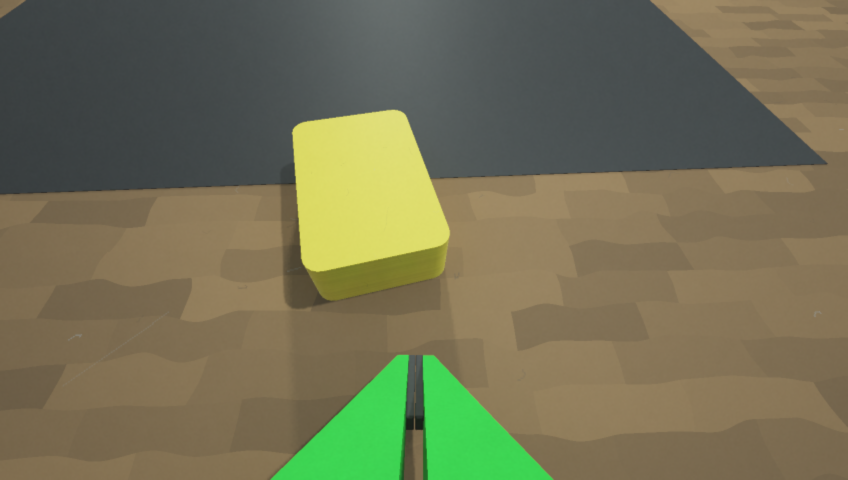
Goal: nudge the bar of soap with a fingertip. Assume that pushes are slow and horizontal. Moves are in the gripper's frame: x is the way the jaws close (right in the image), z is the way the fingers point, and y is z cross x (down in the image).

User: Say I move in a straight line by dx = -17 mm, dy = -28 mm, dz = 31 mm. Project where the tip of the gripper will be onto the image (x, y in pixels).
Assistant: (375, 251)

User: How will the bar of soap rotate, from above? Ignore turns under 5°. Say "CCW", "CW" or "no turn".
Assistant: no turn
